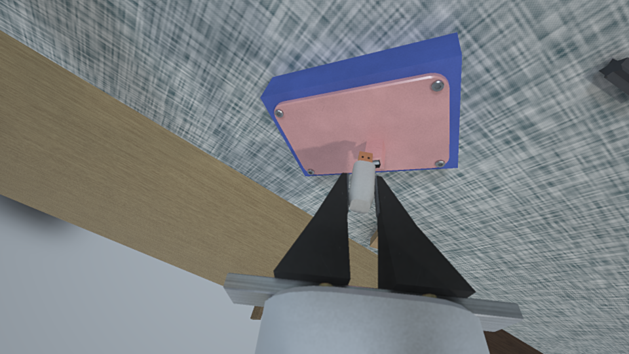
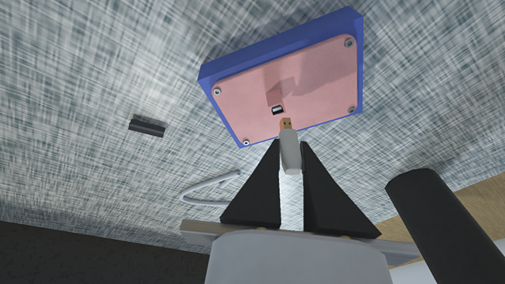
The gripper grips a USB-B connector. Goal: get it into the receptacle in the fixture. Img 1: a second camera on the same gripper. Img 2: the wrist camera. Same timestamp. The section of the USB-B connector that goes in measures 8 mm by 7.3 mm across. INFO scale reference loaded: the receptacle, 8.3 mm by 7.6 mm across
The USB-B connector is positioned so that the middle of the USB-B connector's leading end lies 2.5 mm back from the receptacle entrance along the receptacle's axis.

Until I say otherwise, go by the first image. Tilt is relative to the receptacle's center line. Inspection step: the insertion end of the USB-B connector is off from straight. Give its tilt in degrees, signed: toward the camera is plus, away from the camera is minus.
-11°

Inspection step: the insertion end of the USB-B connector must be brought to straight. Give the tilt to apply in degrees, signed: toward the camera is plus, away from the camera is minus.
11°

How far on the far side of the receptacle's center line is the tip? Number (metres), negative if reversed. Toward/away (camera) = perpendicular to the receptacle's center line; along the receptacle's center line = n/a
-0.0085

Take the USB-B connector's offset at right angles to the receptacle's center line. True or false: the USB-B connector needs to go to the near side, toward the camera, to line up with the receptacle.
False

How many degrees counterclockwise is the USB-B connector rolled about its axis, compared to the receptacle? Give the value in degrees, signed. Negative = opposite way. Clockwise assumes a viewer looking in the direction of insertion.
-23

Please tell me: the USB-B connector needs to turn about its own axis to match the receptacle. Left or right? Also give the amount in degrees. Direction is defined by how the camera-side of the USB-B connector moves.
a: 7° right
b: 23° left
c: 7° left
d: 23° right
b

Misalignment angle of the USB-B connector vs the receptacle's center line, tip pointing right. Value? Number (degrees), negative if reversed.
-2

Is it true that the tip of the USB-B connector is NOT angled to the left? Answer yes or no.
no

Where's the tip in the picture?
[365, 156]

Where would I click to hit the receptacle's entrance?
[373, 164]

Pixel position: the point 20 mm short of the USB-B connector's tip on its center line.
[362, 177]

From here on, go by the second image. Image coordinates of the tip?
[285, 120]

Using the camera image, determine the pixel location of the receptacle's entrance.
[277, 109]

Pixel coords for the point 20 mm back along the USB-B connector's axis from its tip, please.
[288, 142]

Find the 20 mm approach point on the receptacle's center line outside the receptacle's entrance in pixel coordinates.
[281, 128]

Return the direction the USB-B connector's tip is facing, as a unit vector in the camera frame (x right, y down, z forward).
[-0.03, -0.83, 0.56]

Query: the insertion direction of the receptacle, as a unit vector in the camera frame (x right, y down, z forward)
[-0.06, -0.71, 0.70]

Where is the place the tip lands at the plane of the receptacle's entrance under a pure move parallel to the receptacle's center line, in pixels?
[284, 118]

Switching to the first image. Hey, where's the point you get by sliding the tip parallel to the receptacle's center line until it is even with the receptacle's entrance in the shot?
[365, 153]

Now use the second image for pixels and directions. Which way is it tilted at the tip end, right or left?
right
